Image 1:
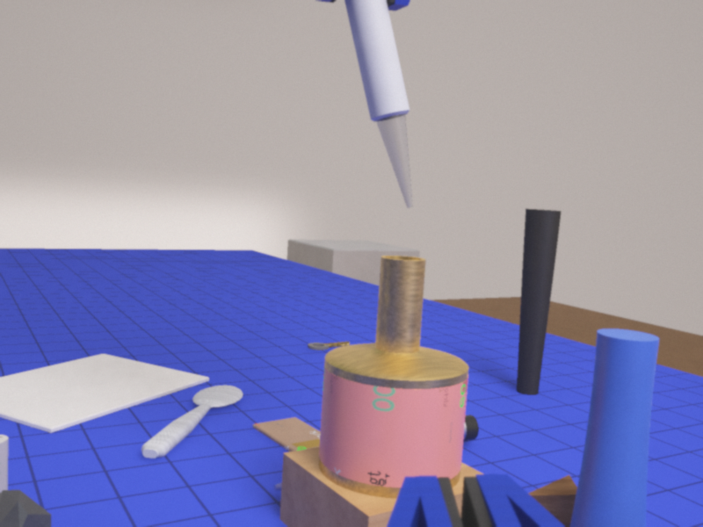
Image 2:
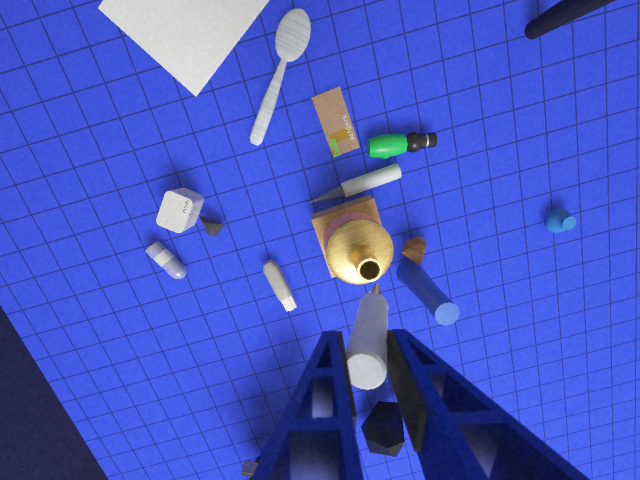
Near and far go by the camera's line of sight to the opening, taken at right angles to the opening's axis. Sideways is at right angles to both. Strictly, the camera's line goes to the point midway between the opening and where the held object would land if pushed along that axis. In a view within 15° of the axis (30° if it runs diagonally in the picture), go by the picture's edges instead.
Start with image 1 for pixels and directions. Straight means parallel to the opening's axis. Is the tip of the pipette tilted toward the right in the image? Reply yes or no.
yes
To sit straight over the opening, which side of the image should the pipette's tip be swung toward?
Left
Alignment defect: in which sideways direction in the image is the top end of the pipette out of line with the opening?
Left
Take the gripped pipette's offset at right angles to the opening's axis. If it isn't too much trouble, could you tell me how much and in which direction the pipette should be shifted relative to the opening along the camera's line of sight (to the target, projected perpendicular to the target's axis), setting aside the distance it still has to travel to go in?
2 mm away from the camera
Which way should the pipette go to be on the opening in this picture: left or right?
left
